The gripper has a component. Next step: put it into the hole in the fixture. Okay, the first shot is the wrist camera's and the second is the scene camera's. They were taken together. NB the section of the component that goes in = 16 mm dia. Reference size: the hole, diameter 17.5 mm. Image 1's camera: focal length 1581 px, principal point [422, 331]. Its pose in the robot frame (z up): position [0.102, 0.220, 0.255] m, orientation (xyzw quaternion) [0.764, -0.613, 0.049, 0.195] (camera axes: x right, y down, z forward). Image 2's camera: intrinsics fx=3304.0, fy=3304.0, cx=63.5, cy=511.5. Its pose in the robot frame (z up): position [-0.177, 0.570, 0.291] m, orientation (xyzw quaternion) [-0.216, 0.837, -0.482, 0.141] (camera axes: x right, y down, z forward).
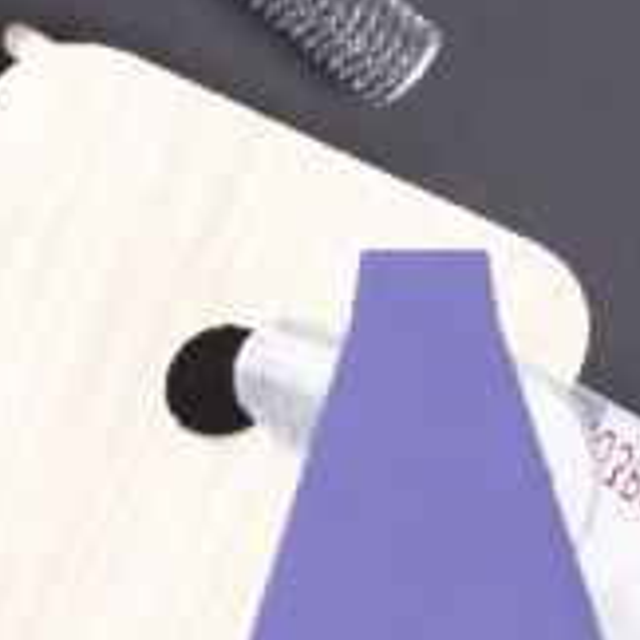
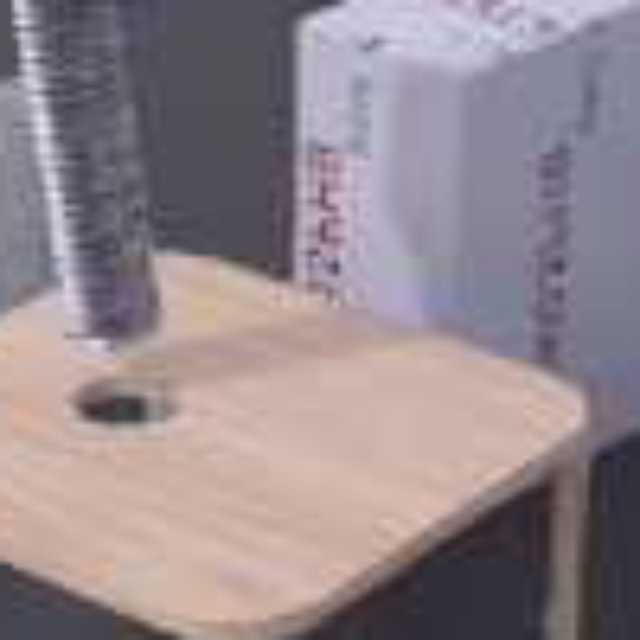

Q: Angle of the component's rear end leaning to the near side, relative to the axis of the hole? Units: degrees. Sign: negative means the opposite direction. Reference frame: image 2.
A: -2
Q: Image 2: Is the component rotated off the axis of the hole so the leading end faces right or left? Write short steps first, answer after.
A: Leading end at [116, 330]
50 mm back along its center line: [68, 37]
If it were straight, that would be at [109, 36]
The difference has a component of 40.8 px left
At about 6.56 px/mm, that's 40.8 / 6.56 = 6.2 mm
Its rear end leans asin(6.2 / 50) = 7° that way, so its leading end points right
So: Right
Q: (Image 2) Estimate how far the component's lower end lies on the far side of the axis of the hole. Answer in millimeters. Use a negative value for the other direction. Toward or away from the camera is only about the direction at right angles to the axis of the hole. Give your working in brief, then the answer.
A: Image 2: leading end at [116, 330], hole at [126, 400]
Image 1: leading end at [290, 373], hole at [226, 385]
Let g be the gap along the axis, d the offset away from image 2's camera, and s the offset to the right in image 2
s ≈ -1.4 mm
In image 2 it looks 11.1 mm out along the axis: 0.88 g + 0.47 d = 11.1
In image 1 it looks 7.8 mm across the axis (right is positive): 0.95 d - 0.31 s = 7.8
Solving: g = 8.5 mm, d = 7.8 mm
So: 7.8
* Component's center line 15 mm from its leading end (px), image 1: [317, 390]
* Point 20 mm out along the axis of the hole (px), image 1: [258, 427]
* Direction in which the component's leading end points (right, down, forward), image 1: [-0.31, -0.11, 0.95]
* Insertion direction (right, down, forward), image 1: [-0.31, -0.24, 0.92]
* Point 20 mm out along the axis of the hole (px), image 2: [124, 286]
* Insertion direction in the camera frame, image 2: [0.03, 0.87, 0.50]
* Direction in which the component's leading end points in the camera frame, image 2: [0.15, 0.87, 0.47]
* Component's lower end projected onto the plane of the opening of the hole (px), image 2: [117, 378]
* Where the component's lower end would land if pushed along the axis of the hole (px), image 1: [276, 357]
